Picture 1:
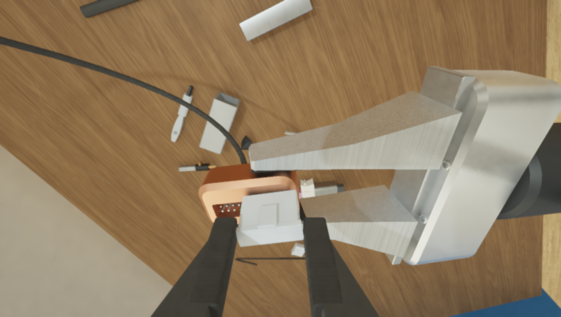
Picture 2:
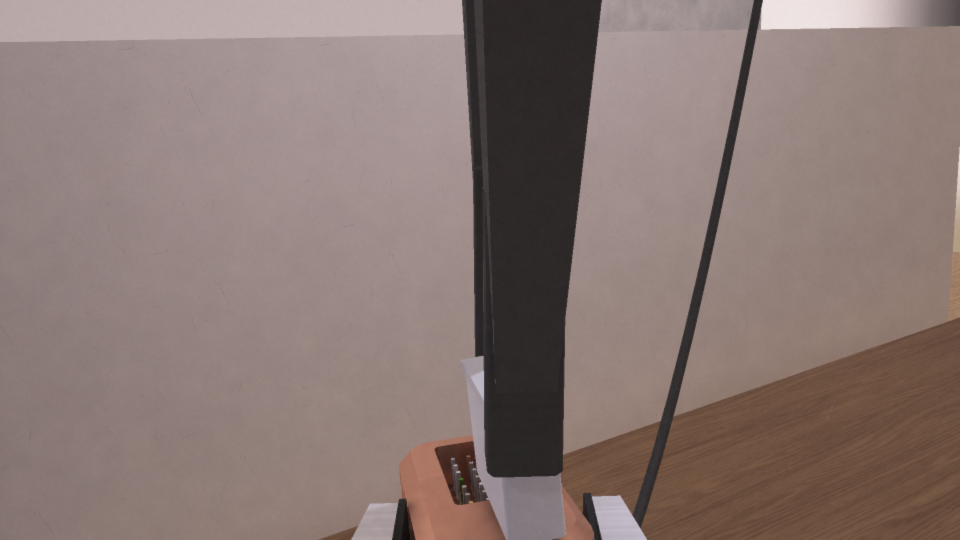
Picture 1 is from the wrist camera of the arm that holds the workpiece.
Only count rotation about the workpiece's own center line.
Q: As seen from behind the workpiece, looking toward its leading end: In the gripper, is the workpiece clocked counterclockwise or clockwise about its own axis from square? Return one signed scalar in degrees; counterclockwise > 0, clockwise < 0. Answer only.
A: 9.1

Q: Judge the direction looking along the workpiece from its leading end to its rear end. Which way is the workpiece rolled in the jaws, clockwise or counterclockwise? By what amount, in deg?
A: 9.1° clockwise

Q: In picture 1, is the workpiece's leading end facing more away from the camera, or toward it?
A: Away
